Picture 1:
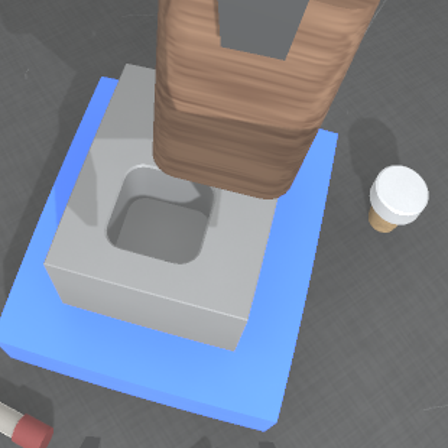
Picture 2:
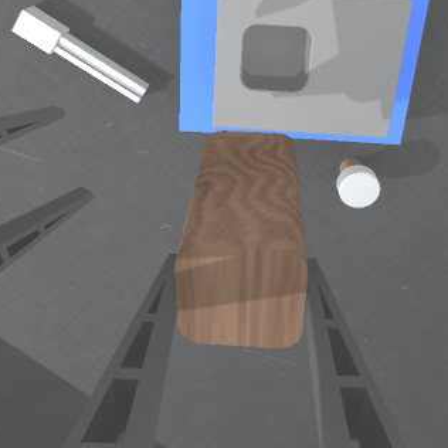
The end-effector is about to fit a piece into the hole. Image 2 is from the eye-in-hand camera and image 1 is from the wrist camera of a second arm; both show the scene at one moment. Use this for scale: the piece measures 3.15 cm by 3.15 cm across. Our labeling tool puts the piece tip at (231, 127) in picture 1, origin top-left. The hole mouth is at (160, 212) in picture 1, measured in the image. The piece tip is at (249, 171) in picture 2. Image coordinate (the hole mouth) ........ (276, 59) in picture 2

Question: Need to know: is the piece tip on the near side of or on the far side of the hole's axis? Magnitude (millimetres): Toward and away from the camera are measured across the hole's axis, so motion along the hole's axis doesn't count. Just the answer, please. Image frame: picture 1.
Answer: 15.3 mm to the near side
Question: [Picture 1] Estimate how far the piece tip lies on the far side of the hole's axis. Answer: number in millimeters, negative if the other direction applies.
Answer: -15.3
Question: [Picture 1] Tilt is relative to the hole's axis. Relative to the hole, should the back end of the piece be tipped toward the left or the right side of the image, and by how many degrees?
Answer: Toward the left side, 2 degrees
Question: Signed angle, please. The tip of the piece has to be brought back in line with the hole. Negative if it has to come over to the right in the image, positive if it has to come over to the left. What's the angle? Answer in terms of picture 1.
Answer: -2°
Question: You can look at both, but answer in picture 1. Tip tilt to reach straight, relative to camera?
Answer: 2° toward the camera.
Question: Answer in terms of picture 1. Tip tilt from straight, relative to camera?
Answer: 2° away from the camera.
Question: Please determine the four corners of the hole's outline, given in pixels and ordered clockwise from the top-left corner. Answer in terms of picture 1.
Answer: (130, 162), (218, 184), (194, 266), (100, 241)
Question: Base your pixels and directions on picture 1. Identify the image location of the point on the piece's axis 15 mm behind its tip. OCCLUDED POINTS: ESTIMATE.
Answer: (241, 89)
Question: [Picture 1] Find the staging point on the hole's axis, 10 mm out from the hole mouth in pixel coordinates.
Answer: (160, 198)
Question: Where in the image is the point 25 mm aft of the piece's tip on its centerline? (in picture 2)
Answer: (246, 214)
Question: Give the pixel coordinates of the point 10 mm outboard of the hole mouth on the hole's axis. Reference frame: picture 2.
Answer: (277, 65)
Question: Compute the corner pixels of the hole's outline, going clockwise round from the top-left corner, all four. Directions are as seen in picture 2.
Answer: (244, 23), (313, 28), (306, 93), (240, 89)
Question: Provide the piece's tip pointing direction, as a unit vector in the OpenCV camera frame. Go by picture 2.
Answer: [0.06, -0.41, 0.91]
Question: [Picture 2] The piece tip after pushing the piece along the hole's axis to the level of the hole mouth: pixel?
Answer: (250, 98)
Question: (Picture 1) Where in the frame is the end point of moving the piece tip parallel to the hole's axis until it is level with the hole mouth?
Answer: (210, 256)
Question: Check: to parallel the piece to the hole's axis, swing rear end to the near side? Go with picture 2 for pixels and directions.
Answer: Yes
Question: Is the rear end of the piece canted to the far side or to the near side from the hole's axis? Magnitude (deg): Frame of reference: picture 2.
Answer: 3 degrees to the far side
